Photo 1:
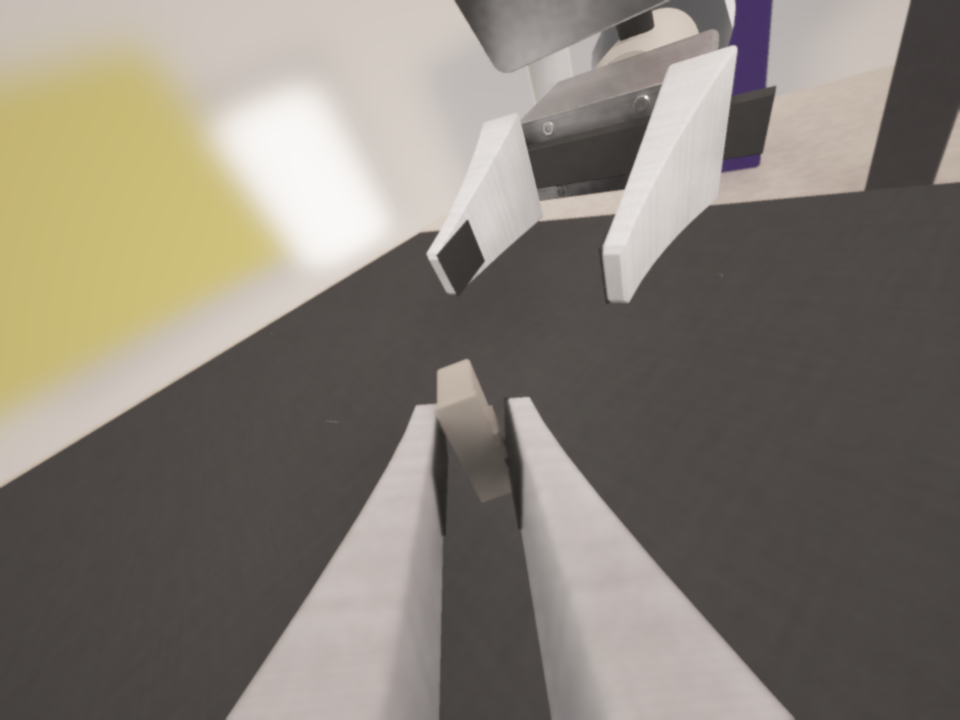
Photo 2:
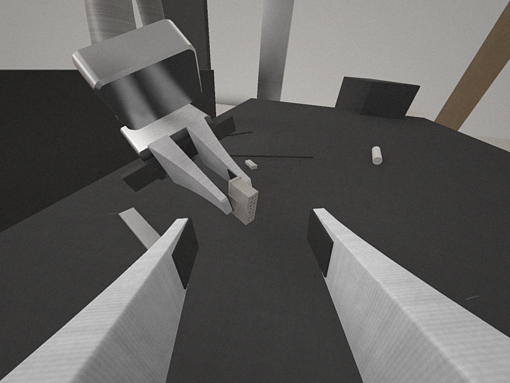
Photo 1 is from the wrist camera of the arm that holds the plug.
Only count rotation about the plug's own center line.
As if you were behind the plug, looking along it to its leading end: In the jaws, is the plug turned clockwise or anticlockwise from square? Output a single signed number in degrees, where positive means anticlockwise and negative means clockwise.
17

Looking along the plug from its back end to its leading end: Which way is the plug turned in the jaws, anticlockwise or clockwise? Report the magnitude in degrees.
Anticlockwise, 17°

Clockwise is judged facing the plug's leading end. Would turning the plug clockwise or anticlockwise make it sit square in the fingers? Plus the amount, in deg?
Anticlockwise, 17°

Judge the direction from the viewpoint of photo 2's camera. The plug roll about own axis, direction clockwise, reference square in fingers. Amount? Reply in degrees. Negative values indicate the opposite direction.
17
